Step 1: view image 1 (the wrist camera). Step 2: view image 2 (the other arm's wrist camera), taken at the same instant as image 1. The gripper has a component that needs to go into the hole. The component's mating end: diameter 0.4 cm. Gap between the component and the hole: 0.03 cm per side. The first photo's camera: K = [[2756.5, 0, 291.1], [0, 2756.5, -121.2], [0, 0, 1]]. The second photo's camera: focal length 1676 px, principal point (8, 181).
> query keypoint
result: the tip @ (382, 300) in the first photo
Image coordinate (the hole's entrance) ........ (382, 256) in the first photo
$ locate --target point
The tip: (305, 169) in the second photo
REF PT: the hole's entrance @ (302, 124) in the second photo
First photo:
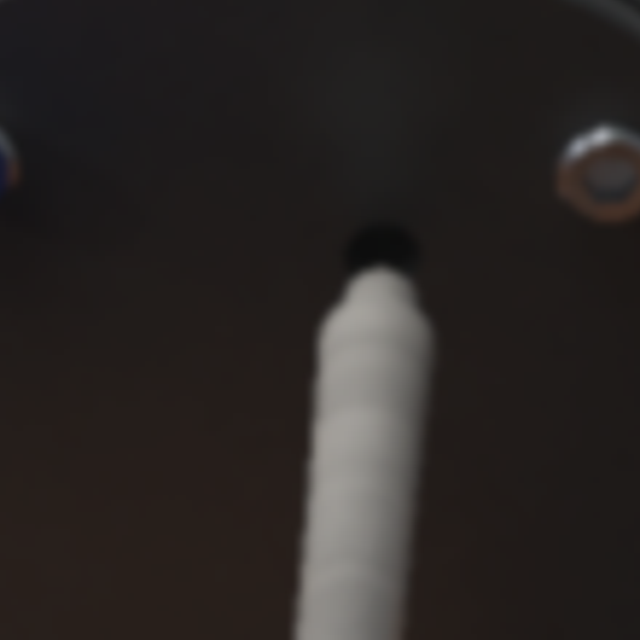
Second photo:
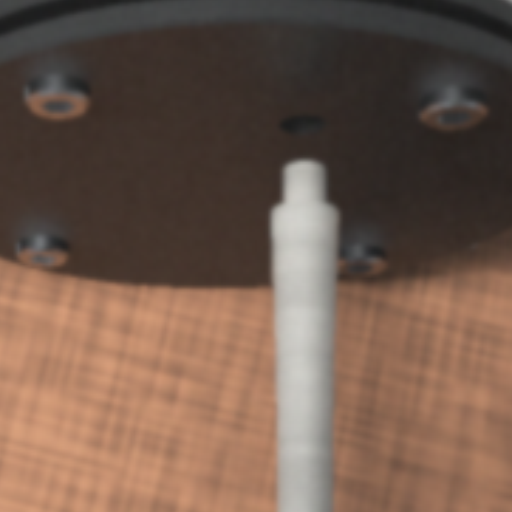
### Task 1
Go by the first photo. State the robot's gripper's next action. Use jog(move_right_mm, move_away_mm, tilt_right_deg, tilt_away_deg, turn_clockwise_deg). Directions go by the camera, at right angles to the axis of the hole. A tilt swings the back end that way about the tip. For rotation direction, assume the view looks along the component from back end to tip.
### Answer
jog(0.0, 0.1, 3, 1, 0)
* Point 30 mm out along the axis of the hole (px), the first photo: (378, 585)
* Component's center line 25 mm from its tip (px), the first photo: (355, 570)
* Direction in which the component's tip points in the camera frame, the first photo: [0.08, -0.39, 0.92]
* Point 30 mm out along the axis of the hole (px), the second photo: (316, 426)
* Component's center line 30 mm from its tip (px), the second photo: (305, 475)
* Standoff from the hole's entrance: 5 mm
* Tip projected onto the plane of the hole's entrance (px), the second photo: (302, 124)
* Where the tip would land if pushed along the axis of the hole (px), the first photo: (382, 255)
